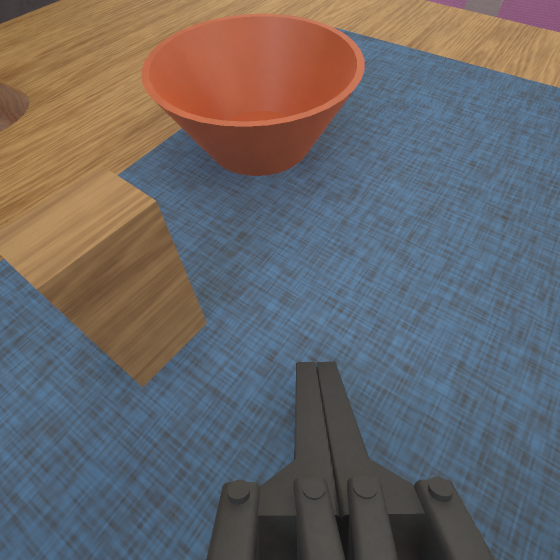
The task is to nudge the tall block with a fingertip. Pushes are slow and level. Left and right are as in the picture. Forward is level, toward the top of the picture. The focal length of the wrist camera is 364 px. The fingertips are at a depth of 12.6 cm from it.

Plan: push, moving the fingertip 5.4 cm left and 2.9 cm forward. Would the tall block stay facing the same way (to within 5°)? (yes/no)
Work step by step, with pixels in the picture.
The push goes from (315, 383) to (174, 310).
In the picture, it goes mostly left.
The center of mass is at (125, 292). Projected to the push's height, it's at (151, 328).
The push's line passes above the center of mass.
Pushing left, above the center of mass, turns it counterclockwise.
Answer: no

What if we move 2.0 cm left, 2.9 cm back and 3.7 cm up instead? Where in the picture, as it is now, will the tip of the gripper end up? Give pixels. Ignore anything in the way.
(242, 461)

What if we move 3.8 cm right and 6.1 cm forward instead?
(394, 244)

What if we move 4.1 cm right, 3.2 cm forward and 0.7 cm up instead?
(420, 292)

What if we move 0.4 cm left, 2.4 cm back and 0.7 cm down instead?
(305, 461)

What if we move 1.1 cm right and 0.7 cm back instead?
(348, 404)
